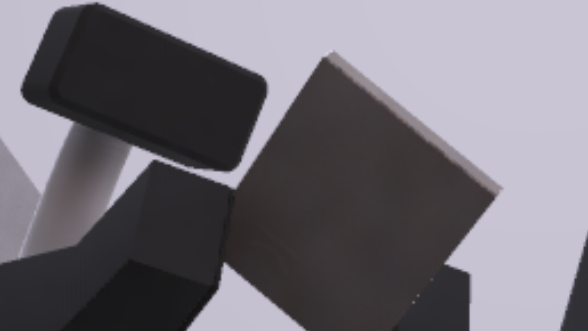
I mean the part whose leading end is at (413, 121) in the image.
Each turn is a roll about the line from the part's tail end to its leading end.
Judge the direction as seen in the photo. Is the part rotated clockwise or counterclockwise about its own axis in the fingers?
Clockwise
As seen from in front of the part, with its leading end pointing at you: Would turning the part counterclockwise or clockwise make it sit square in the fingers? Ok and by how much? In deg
29.1° counterclockwise
